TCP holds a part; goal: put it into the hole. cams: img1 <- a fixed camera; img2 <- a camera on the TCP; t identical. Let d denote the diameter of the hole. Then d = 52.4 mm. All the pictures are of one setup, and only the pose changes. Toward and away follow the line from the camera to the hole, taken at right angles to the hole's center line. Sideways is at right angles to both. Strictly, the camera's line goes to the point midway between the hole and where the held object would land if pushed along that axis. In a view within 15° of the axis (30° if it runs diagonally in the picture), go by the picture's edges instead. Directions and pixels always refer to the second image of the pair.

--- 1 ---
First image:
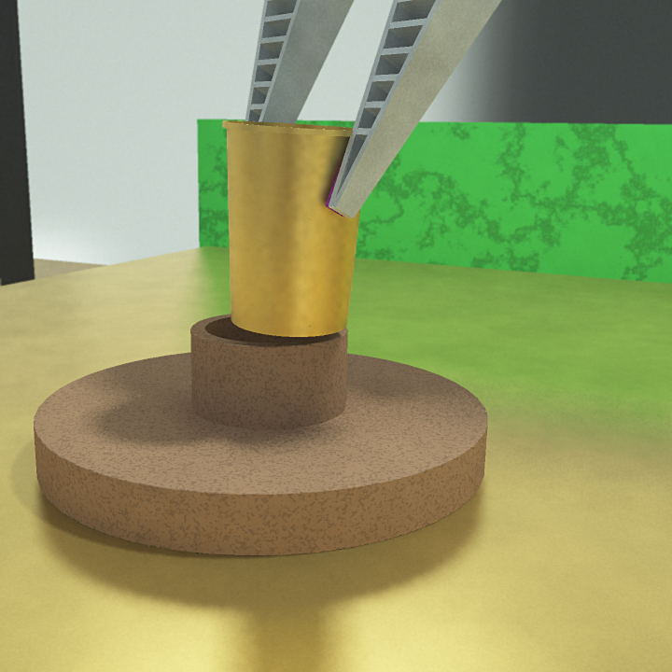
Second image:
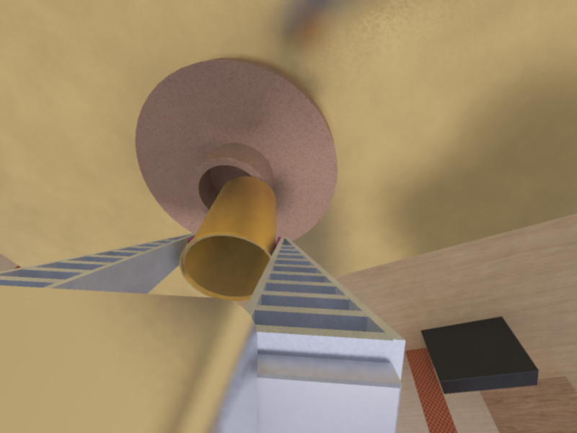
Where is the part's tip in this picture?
(248, 201)

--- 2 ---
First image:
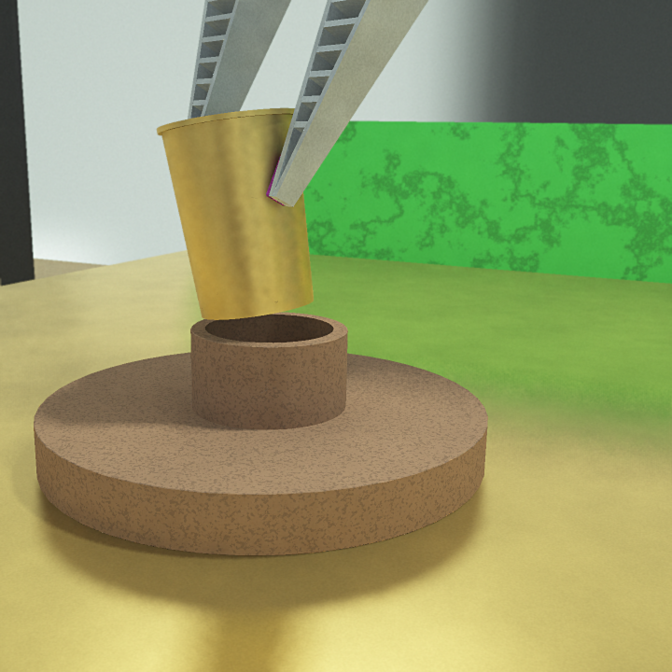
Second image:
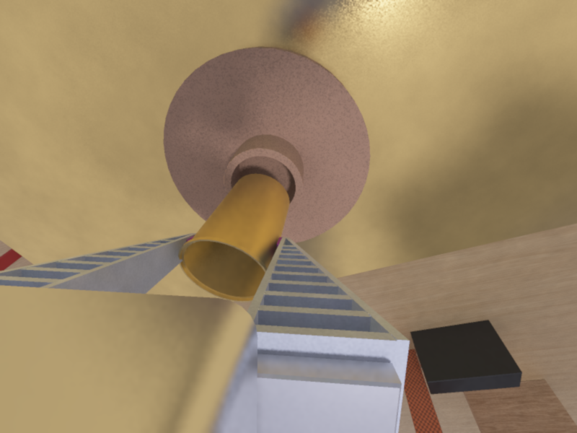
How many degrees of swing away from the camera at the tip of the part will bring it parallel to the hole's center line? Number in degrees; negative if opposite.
+7
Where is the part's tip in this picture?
(261, 198)
